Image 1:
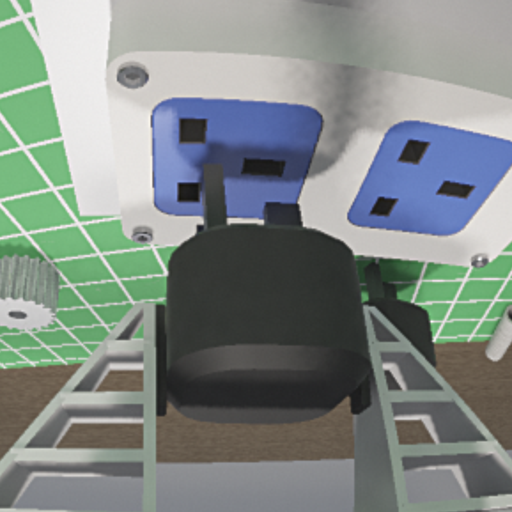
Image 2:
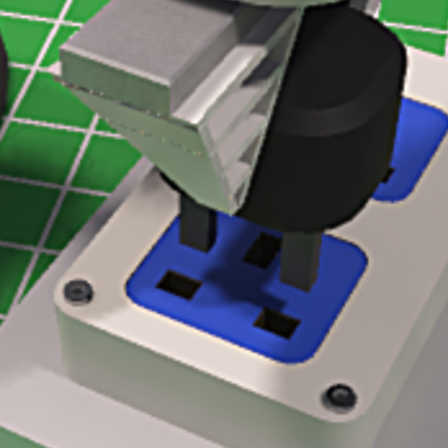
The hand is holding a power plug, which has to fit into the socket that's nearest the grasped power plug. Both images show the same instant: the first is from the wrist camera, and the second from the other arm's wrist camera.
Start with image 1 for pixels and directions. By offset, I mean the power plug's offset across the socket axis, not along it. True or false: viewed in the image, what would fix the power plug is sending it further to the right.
False
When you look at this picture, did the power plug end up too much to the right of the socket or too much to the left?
right
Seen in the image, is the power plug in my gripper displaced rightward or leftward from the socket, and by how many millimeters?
Rightward, 3.1 mm
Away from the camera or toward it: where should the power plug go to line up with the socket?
Toward it
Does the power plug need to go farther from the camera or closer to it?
Closer to the camera, by 3.0 mm.
